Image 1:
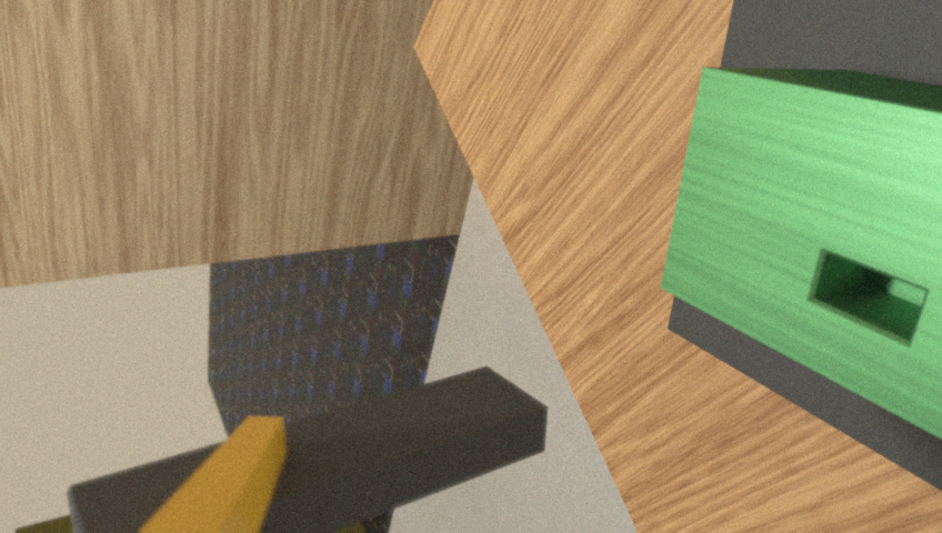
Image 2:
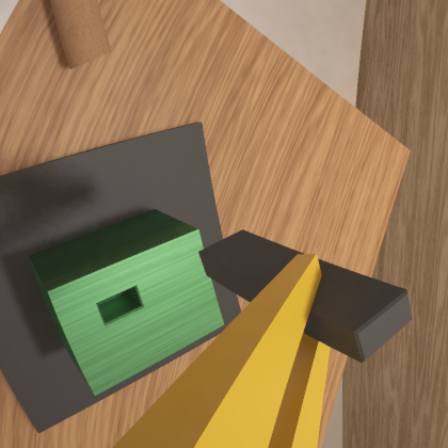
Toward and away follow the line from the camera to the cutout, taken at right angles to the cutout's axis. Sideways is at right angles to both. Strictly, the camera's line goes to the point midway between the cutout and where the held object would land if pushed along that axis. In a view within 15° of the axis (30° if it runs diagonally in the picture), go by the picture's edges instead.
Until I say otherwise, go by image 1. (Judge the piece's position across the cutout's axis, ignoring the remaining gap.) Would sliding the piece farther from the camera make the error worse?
Yes
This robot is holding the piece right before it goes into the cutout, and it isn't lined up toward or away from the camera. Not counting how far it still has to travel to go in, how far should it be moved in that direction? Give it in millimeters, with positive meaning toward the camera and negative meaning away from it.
+34.7 mm
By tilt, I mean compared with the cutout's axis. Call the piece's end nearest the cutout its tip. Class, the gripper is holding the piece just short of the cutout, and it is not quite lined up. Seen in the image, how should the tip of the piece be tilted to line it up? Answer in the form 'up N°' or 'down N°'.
down 3°
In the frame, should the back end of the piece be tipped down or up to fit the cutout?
up
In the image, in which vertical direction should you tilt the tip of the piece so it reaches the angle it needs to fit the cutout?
Down
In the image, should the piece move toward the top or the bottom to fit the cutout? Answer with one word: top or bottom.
top
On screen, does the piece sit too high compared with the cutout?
No
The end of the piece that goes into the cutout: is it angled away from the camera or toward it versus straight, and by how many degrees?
Away from the camera, 2°
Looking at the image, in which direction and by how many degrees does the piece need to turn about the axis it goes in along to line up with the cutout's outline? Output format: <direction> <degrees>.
clockwise 4
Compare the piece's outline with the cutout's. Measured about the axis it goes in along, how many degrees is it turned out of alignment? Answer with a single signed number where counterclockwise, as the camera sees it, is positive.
+4 degrees
